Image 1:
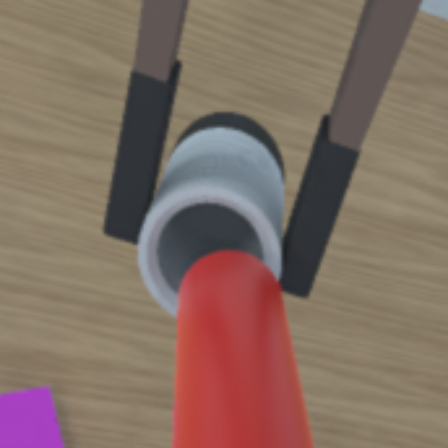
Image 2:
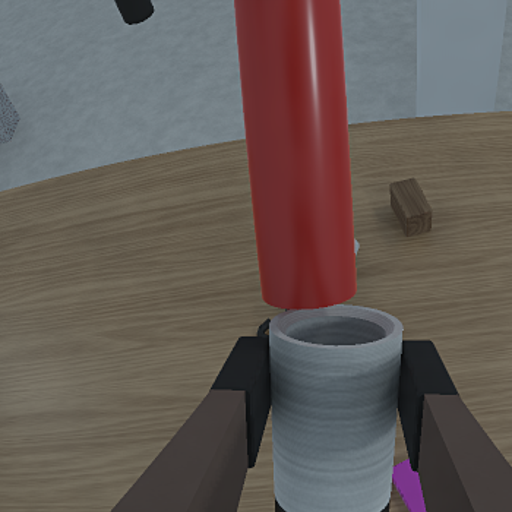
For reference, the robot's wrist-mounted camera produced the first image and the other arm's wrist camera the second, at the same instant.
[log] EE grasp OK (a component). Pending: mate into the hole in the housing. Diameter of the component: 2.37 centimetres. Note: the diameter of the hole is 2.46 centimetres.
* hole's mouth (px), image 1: (209, 260)
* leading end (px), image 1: (230, 303)
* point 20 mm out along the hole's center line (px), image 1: (202, 296)
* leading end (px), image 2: (309, 292)
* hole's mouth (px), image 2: (336, 324)
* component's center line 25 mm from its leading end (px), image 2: (301, 193)
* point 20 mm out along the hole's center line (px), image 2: (337, 243)
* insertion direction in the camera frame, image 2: [-0.01, 0.93, 0.37]
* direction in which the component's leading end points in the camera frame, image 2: [0.06, 0.90, 0.43]
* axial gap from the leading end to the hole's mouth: 6 mm
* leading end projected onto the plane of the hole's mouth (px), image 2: (309, 316)
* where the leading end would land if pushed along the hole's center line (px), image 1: (232, 291)
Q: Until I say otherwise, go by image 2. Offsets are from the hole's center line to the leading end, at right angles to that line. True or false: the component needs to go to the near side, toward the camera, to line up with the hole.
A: True
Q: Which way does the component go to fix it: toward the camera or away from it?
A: Toward the camera, 6 mm.
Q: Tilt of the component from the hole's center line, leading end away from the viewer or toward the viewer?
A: away
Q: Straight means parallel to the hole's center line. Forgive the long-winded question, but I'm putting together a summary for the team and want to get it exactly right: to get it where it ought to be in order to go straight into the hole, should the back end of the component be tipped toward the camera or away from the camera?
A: Away
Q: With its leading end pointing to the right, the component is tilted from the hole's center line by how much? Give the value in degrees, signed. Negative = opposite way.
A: 4
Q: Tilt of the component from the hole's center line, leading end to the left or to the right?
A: right
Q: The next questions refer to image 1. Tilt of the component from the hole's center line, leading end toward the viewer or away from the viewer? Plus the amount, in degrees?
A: 3° away
